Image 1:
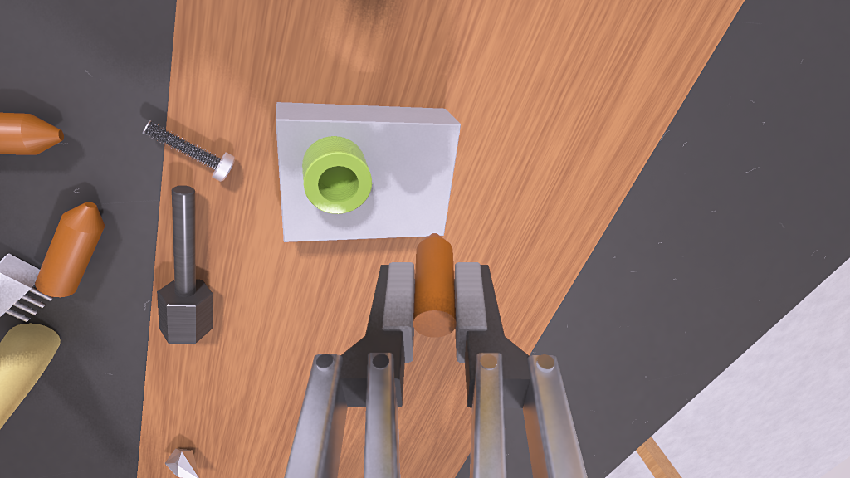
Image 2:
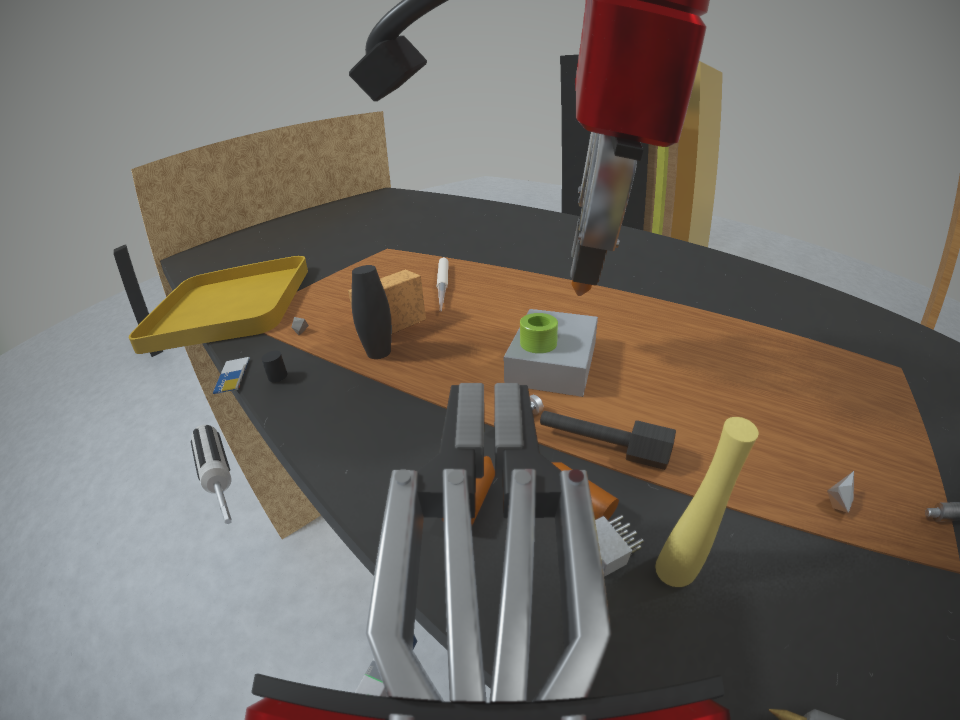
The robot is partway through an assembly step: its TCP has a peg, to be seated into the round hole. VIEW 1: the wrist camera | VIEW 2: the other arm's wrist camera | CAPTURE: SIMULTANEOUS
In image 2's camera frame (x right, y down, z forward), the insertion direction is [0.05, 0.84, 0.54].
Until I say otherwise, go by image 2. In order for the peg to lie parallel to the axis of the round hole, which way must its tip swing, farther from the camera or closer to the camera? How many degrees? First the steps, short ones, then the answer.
If it were straight, the peg would be seen about 66° from end-on
It's seen about 51° from end-on
Its tail end leans 66 - 51 = 15° closer to the camera, so its tip points farther from the camera
=> Closer, 15°

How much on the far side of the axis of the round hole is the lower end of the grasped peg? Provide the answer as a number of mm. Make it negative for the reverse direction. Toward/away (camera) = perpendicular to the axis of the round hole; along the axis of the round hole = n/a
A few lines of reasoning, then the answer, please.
Image 2: tip at (579, 294), round hole at (539, 321)
Image 1: tip at (434, 236), round hole at (338, 184)
Let g be the gap along the axis, d the offset away from image 2's camera, and s the offset to the right in image 2
s ≈ 25.6 mm
In image 2 it looks 19.0 mm out along the axis: 0.89 g + 0.46 d - 0.02 s = 19.0
In image 1 it looks 31.8 mm across the axis (right is positive): 1.0 d - 0.05 s = 31.8
Solving: g = 4.8 mm, d = 33.1 mm
=> +33.1

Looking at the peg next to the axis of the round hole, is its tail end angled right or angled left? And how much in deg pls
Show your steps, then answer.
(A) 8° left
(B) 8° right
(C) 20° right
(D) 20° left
Tip at (579, 294)
10 mm back along its center line: (582, 283)
If it were straight, that would be at (579, 280)
The difference has a component of 2.0 px right
At about 1.48 px/mm, that's 2.0 / 1.48 = 1.4 mm
Its tail end leans asin(1.4 / 10) = 8° that way, so its tip points left
=> B

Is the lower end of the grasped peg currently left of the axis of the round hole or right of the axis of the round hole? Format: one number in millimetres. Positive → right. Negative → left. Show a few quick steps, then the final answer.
Tip at (579, 294), round hole at (539, 321)
Gap along the axis ≈ 4.9 mm
Pushed straight in, it lands at (578, 300)
Its miss has a component of 38.8 px right
Scale that way ≈ 1.51 px/mm
Offset = 38.8 / 1.51 = 25.7 mm
=> +25.7
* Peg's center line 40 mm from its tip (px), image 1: (434, 318)
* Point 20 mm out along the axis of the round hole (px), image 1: (344, 211)
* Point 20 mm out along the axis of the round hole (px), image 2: (539, 291)
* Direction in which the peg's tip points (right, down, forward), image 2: [-0.04, 0.65, 0.76]
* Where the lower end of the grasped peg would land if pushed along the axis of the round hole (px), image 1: (431, 230)

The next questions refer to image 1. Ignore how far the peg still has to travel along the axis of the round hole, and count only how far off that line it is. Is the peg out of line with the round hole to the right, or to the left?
right

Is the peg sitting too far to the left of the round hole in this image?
No
